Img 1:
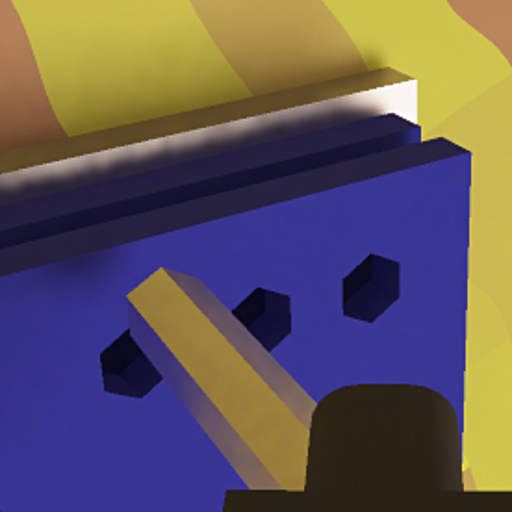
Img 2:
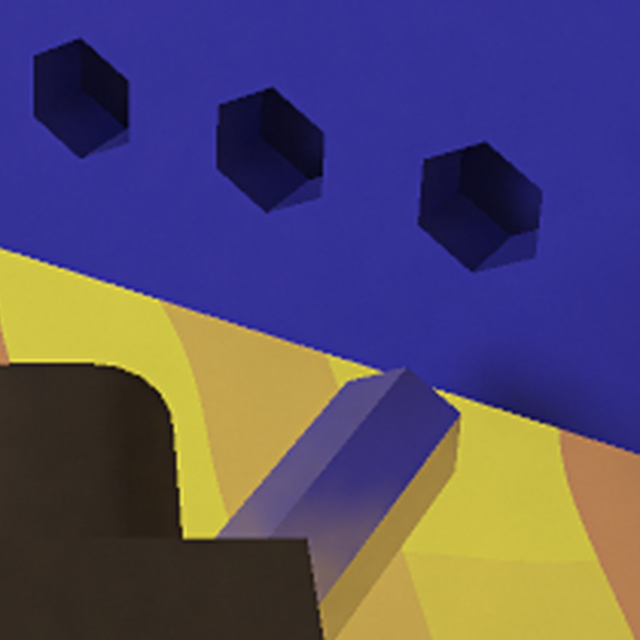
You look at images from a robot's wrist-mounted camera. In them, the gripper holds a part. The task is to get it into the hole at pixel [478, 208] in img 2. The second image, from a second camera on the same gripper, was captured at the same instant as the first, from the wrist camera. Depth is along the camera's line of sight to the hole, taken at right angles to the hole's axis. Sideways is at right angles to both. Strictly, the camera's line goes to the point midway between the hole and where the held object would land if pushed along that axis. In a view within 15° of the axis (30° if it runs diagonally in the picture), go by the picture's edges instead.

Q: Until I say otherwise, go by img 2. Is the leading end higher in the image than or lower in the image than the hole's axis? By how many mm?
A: Lower, 7 mm
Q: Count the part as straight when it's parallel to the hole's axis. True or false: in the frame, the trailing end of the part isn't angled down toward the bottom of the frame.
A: False
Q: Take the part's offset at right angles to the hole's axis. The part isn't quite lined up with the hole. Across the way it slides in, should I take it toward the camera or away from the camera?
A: toward
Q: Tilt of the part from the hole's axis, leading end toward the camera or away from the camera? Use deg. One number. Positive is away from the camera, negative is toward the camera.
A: 3
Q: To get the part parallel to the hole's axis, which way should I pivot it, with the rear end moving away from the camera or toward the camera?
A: Away
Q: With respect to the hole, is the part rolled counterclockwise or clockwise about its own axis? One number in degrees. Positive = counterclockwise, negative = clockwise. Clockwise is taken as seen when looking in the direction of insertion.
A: 0
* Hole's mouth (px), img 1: [137, 362]
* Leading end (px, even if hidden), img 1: [162, 304]
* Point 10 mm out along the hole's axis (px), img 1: [173, 399]
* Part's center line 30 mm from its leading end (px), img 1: [278, 439]
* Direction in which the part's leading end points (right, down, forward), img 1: [-0.48, -0.44, 0.76]
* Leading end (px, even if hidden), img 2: [404, 422]
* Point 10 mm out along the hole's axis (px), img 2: [415, 265]
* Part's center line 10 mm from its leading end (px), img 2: [348, 493]
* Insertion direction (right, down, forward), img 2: [0.57, -0.41, 0.71]
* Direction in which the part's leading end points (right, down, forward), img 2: [0.50, -0.43, 0.75]
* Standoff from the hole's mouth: 10 mm
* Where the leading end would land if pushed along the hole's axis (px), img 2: [466, 359]
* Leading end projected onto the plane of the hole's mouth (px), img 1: [124, 270]
